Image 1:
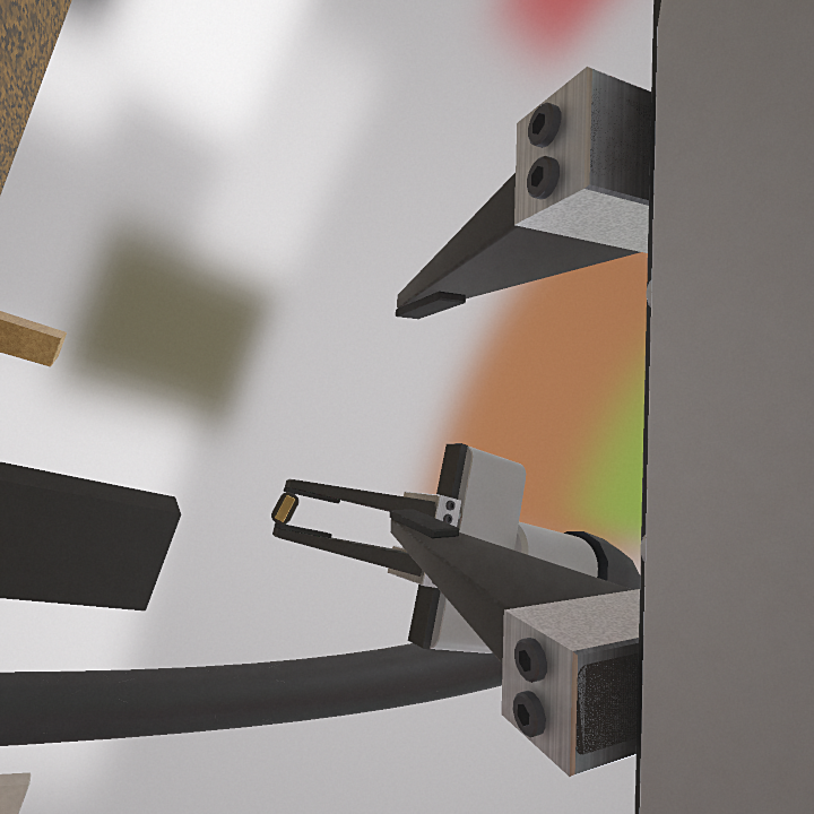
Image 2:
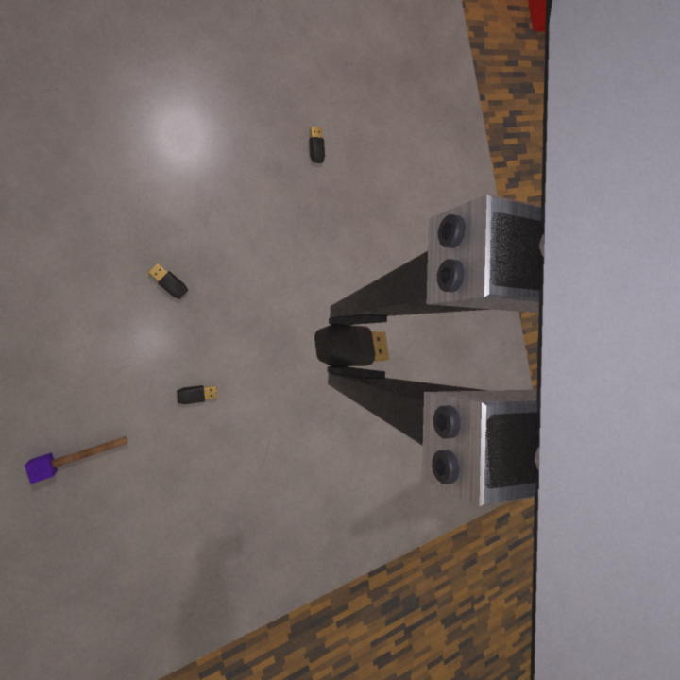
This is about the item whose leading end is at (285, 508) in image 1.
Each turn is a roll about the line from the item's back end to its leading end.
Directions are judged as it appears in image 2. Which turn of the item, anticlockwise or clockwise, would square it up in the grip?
Clockwise
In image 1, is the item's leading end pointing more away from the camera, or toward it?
Toward
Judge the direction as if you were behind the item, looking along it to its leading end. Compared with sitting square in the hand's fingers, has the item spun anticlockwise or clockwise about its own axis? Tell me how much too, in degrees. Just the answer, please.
Anticlockwise, 14°
